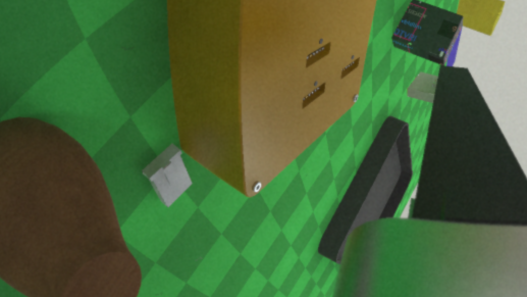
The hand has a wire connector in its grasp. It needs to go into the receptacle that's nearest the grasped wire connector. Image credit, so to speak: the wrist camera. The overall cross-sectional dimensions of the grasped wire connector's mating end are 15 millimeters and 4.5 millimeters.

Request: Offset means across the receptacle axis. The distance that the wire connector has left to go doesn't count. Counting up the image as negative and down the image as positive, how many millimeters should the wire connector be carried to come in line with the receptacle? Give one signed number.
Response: +4.3 mm
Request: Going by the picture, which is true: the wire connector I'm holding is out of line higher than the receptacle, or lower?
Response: higher
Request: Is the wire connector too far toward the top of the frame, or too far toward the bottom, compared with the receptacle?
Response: Too far toward the top
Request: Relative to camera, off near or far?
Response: Far
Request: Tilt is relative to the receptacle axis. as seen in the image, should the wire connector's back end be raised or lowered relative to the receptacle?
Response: it should be lowered.
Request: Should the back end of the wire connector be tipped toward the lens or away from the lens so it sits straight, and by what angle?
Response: Away from the lens, 5°
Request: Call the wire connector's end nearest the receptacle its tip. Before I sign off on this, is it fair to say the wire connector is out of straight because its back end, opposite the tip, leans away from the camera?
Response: No
